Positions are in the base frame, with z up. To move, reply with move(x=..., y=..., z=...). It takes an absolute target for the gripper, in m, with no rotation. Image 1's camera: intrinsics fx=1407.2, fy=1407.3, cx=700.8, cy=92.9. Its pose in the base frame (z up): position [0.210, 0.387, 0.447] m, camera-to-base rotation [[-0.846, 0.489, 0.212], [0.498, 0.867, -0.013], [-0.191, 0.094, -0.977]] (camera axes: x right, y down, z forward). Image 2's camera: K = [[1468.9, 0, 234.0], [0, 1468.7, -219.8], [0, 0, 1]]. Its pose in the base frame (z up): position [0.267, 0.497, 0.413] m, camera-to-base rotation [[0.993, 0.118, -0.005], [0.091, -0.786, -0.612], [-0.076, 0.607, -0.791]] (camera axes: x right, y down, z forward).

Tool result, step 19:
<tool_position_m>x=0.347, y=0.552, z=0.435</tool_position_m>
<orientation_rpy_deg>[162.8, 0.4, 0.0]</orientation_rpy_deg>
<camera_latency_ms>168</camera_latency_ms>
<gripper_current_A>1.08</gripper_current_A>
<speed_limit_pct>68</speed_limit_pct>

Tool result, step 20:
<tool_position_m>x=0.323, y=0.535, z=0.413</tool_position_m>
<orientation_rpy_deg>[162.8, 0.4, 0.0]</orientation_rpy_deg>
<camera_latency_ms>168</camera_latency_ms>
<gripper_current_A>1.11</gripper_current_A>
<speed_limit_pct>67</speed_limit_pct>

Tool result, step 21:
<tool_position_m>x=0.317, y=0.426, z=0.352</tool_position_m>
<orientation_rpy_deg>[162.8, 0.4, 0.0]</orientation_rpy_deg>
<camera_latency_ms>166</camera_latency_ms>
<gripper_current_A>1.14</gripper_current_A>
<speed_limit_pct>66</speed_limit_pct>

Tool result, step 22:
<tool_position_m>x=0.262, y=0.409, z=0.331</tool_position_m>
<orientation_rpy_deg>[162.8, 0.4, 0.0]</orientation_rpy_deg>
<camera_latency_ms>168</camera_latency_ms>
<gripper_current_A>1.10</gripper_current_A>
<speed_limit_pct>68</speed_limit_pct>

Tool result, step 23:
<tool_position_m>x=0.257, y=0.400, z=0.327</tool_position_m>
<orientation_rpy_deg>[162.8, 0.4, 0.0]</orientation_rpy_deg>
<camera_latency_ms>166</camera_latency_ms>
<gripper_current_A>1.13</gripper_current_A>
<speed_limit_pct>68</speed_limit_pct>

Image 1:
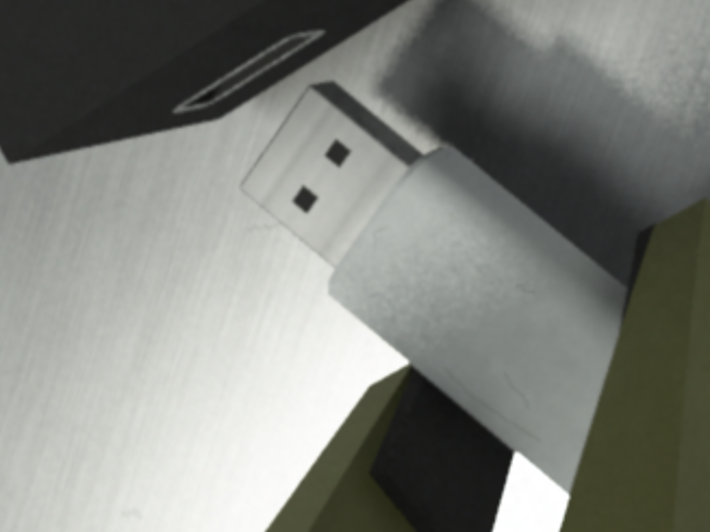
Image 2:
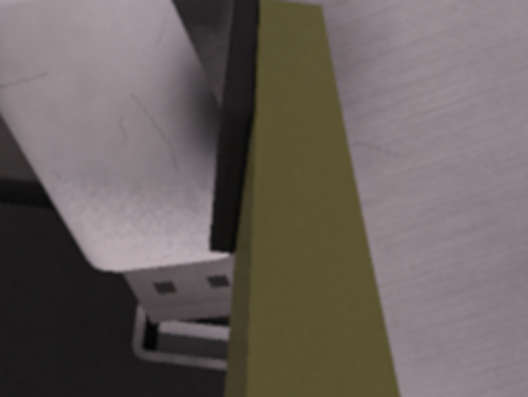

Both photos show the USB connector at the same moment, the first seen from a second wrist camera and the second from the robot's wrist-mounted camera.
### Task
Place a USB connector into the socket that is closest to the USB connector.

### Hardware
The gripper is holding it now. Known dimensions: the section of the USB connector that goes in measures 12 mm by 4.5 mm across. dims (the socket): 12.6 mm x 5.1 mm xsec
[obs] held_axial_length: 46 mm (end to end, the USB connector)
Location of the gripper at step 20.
x=0.323, y=0.535, z=0.413
